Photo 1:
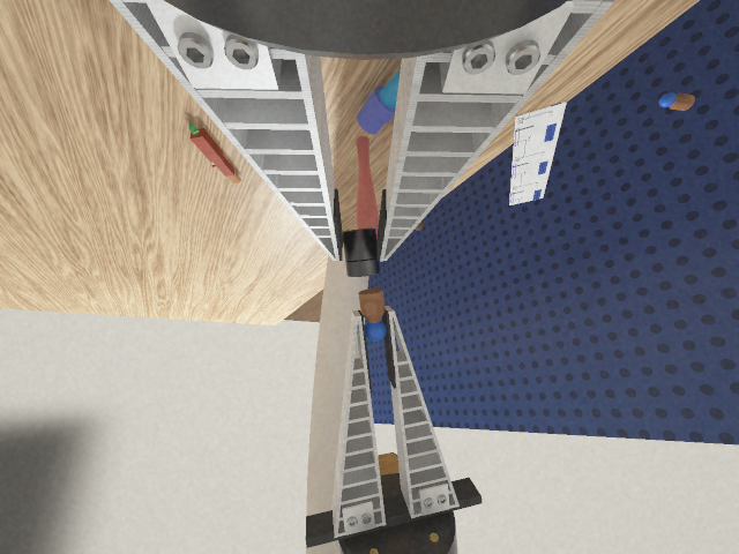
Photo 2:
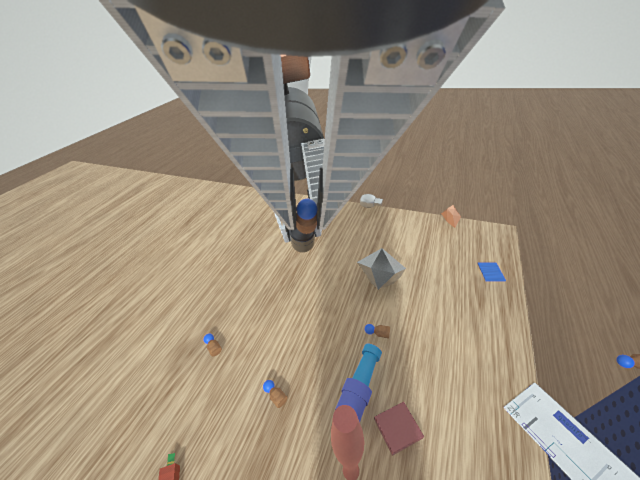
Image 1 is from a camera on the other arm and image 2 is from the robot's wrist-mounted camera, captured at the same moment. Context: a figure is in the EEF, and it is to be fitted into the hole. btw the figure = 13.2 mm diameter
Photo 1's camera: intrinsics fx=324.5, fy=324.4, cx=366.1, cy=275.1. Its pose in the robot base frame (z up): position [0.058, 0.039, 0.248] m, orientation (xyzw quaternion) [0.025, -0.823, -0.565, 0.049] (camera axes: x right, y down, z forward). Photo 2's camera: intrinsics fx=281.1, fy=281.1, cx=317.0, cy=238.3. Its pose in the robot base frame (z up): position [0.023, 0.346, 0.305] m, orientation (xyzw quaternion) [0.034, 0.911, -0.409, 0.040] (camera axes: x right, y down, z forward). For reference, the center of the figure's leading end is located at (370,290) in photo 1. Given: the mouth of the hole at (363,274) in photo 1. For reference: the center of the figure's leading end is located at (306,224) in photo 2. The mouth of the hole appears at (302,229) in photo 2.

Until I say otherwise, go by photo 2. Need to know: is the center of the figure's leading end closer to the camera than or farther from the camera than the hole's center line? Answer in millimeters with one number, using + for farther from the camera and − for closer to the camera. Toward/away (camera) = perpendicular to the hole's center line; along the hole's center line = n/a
0

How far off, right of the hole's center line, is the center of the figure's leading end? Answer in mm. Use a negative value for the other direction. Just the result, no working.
3

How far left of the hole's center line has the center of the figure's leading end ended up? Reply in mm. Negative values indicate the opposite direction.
-3
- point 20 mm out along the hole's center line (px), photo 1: (367,310)
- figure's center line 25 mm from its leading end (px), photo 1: (376,334)
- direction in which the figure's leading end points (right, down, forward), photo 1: [-0.12, -0.98, -0.15]
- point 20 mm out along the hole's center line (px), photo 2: (301,217)
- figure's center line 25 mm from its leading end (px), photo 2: (307,206)
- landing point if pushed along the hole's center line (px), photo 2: (306,229)
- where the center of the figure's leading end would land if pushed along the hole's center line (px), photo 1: (368,273)
